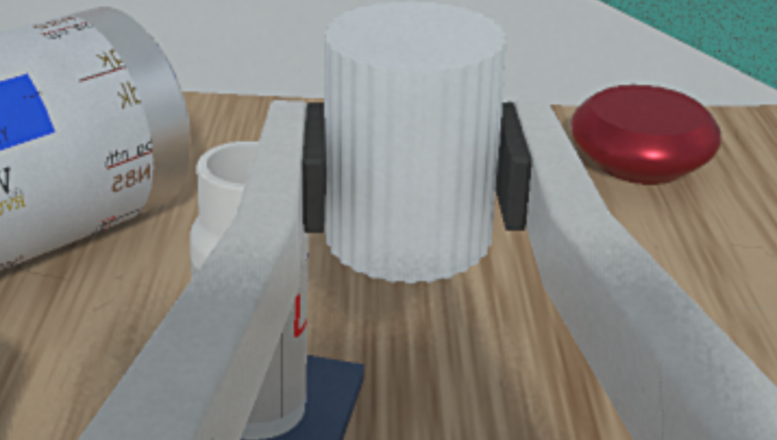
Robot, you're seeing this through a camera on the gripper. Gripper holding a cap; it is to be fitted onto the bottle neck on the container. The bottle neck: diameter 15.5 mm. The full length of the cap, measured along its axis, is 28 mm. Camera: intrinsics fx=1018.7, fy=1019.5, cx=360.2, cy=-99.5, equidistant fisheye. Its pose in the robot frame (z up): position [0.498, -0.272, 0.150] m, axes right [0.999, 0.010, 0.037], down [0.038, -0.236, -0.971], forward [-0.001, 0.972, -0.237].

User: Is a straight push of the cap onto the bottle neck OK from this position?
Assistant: No. Shift the cap 23 mm left and 24 mm away from the camera. Then guide it straight on.

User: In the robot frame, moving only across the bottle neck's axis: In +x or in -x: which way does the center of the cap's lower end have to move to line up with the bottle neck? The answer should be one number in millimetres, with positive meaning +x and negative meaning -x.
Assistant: -23

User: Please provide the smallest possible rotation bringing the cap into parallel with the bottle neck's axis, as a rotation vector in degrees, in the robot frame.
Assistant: [-2, 2, 0]

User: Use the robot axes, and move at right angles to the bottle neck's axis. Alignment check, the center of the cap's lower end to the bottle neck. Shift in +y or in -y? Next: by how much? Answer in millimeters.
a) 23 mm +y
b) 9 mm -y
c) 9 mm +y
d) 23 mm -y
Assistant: a

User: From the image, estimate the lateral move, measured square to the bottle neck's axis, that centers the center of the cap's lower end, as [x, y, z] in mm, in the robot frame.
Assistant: [-23.4, 22.9, 0.0]

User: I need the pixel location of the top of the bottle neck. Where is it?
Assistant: [248, 163]

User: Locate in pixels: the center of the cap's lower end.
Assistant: [408, 233]

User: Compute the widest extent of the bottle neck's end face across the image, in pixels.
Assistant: 101 px

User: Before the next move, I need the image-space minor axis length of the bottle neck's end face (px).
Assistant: 48 px

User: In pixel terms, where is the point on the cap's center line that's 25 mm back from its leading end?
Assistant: [414, 60]

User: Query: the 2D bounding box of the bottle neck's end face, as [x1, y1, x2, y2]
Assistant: [197, 140, 298, 188]

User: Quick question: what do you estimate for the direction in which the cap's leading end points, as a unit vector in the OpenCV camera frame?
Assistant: [-0.01, 0.96, 0.26]

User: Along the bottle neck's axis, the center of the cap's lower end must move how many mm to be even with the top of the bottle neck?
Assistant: 3 mm

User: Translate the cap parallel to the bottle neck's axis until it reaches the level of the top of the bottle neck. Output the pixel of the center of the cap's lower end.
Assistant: [407, 253]
